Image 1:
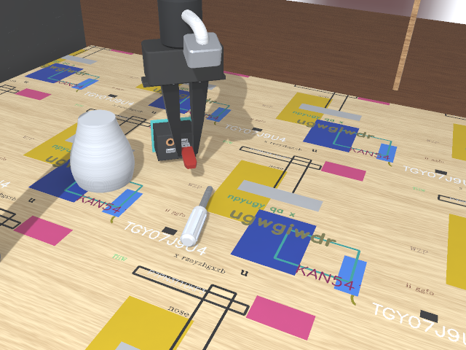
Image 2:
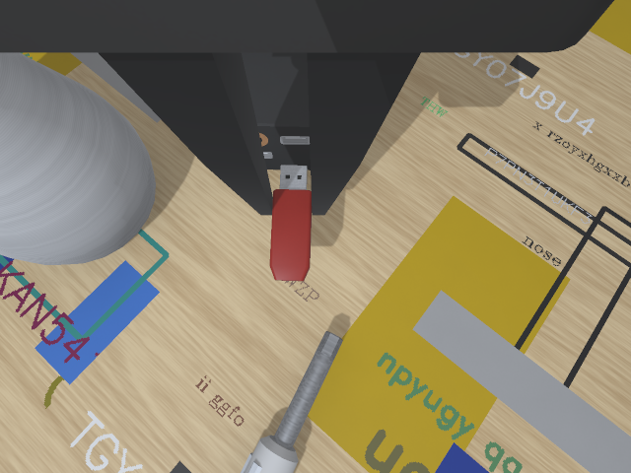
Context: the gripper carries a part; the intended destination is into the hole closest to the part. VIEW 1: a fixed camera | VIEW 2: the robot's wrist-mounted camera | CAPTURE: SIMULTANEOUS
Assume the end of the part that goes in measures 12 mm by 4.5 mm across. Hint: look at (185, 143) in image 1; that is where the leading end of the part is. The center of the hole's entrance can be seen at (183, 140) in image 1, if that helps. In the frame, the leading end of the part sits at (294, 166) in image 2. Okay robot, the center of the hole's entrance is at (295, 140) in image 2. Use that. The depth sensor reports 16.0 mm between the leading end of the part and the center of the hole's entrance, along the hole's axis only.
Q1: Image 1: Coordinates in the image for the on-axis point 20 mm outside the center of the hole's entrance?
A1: (185, 147)

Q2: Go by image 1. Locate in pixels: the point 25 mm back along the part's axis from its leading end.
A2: (188, 154)

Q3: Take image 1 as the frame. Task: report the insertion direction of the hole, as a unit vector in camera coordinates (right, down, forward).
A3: [-0.28, -0.53, 0.80]

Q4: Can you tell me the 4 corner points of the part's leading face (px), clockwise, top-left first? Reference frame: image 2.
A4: (280, 164), (307, 165), (307, 168), (281, 167)

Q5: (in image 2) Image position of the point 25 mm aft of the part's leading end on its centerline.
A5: (292, 220)

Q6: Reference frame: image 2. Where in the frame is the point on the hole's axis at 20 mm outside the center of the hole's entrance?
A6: (294, 178)

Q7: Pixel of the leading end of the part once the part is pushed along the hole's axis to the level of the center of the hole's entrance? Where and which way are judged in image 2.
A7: (294, 136)

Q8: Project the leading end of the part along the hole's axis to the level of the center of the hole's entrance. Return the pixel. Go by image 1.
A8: (183, 138)

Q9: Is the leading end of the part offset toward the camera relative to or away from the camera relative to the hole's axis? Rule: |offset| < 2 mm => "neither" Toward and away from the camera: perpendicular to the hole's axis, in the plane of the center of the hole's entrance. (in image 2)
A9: Toward

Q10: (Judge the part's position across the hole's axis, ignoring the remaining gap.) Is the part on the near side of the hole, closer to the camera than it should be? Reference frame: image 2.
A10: Yes

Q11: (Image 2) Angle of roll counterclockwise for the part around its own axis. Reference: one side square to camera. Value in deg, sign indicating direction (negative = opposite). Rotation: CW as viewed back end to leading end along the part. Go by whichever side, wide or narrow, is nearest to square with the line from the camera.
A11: 4

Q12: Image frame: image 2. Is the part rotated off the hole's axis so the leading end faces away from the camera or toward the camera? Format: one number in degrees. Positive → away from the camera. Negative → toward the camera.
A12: -9

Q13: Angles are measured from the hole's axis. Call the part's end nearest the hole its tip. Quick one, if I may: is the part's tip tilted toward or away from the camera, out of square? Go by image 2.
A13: Toward

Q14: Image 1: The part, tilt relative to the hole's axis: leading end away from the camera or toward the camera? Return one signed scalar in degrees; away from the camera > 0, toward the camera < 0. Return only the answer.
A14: -8

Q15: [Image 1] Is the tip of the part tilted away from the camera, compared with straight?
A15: No
